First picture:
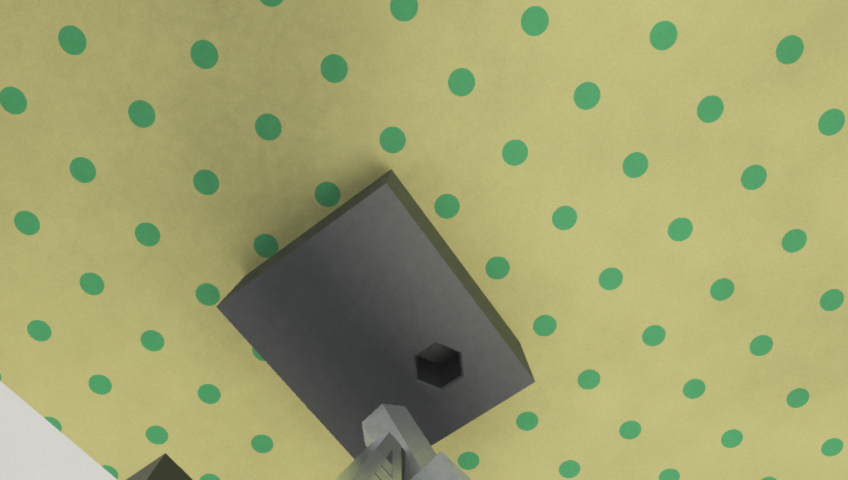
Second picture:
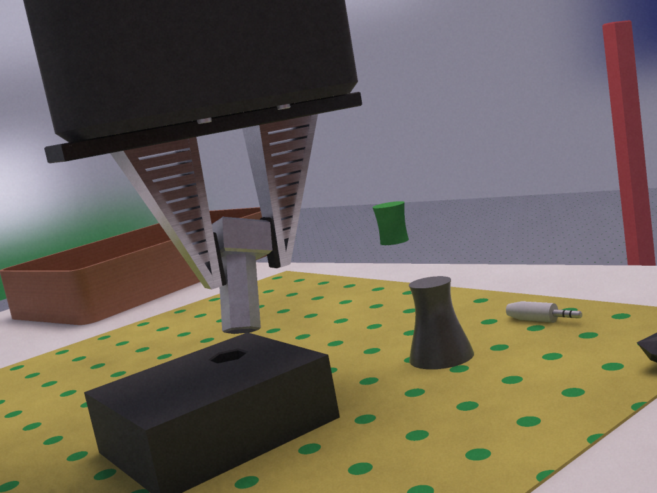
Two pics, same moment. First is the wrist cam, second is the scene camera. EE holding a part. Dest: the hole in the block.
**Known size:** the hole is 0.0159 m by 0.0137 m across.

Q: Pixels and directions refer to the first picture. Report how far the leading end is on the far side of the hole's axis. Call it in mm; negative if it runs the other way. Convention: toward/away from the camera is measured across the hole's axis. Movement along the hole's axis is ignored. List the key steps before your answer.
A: The first picture: leading end at (384, 423), hole at (438, 367)
The second picture: leading end at (241, 331), hole at (228, 355)
Let g be the gap along the axis, d the offset away from the first picture's camera, and s the offset to the right in the first picture
s ≈ -15.7 mm
In the first picture it looks 14.8 mm out along the axis: 0.5 g + 0.86 d + 0.08 s = 14.8
In the second picture it looks 8.2 mm out along the axis: 0.96 g - 0.06 d + 0.29 s = 8.2
Solving: g = 13.9 mm, d = 10.6 mm
Final answer: +10.6
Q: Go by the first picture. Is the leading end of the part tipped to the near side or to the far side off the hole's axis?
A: near side
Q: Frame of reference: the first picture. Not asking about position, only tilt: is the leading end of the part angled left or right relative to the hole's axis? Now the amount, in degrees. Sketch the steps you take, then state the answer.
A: Leading end at (384, 423)
20 mm back along its center line: (412, 471)
If it were straight, that would be at (378, 472)
The difference has a component of 32.8 px right
At about 3.94 px/mm, that's 32.8 / 3.94 = 8.3 mm
Its tail end leans asin(8.3 / 20) = 25° that way, so its leading end points left
Final answer: left, 25°
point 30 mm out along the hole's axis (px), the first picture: (442, 427)
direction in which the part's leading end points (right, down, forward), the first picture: [-0.42, -0.32, 0.85]
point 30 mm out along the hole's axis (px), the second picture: (213, 287)
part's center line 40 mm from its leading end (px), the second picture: (235, 233)
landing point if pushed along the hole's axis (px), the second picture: (248, 364)
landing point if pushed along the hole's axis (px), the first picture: (387, 395)
